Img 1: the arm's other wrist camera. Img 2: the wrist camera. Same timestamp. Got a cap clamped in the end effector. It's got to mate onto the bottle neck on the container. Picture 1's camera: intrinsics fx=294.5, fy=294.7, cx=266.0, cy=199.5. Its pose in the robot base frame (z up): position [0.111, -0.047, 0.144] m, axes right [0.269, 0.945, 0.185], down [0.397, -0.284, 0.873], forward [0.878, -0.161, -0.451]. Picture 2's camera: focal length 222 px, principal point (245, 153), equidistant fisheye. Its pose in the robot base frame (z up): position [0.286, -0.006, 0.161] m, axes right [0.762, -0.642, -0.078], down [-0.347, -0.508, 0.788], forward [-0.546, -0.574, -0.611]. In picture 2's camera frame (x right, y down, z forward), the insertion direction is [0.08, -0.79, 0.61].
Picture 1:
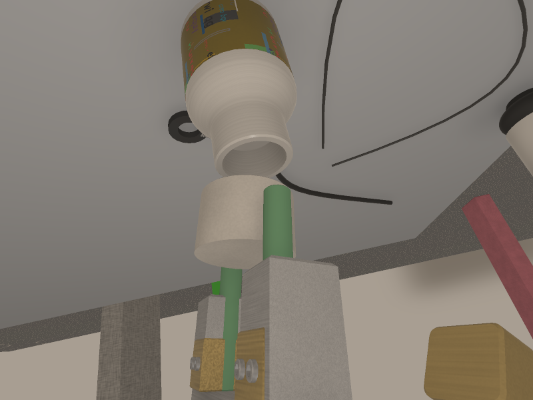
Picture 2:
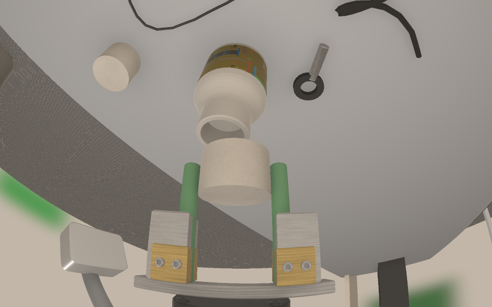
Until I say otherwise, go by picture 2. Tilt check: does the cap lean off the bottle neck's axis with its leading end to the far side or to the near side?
near side

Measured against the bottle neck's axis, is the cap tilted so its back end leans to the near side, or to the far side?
far side

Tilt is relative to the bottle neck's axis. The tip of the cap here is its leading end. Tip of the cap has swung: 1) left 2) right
1

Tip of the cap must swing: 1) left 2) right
2

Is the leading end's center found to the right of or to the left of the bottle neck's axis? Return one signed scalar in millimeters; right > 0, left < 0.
+9.2

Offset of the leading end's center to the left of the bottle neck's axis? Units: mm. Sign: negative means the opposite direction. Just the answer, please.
-9.2
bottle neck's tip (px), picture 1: (254, 162)
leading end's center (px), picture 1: (247, 198)
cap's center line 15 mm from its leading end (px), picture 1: (246, 233)
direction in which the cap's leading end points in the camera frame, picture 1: [0.00, -0.89, 0.46]
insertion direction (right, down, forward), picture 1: [-0.19, -0.87, 0.45]
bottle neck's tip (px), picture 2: (222, 136)
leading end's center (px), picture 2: (235, 155)
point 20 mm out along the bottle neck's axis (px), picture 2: (217, 163)
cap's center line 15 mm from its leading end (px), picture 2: (234, 180)
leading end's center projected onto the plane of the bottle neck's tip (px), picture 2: (237, 138)
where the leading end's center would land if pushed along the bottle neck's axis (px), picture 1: (243, 174)
